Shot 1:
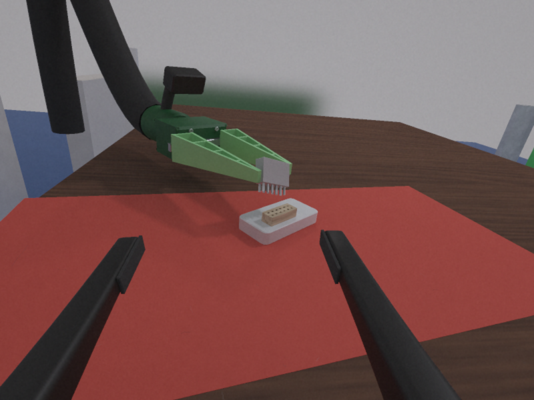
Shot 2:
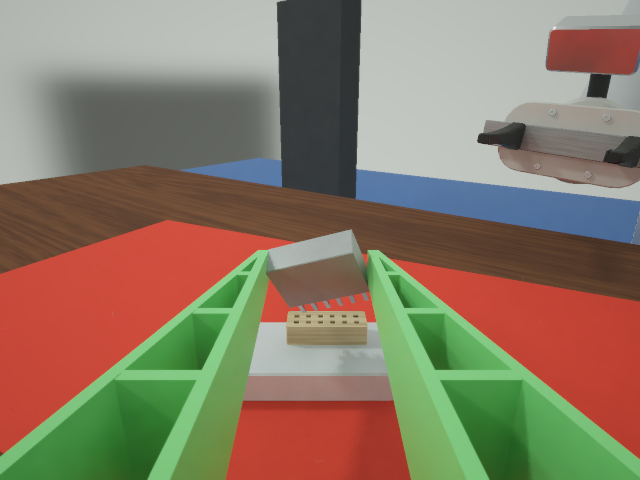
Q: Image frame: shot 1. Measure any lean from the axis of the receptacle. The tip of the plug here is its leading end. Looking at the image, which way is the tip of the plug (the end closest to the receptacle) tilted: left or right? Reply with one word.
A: right
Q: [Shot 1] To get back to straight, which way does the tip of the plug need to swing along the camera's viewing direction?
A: Away from the camera
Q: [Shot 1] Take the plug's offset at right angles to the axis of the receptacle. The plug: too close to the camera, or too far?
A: Too far
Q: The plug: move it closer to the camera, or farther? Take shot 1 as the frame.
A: Closer
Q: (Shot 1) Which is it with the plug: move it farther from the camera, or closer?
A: Move it closer to the camera, 4 mm.
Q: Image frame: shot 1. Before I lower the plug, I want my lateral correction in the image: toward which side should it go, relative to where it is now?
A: The right.
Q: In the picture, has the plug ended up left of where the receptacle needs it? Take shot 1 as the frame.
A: Yes
